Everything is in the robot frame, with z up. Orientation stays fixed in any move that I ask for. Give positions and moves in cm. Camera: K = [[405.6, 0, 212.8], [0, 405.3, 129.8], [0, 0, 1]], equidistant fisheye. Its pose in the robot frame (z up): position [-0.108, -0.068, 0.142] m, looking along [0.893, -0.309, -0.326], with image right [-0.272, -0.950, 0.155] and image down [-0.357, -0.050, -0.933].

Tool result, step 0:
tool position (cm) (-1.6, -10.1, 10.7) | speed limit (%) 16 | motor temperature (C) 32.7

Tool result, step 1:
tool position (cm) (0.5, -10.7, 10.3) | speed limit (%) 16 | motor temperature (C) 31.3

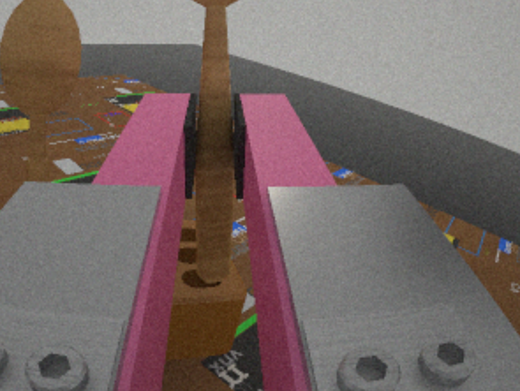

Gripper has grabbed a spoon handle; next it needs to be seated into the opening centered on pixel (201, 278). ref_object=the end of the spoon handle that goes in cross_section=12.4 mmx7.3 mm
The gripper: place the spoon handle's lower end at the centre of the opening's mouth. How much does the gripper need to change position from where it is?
(1.1, 0.0, -0.9)
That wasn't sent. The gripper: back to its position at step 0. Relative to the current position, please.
(-2.1, 0.6, 0.4)
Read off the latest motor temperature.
31.3 C
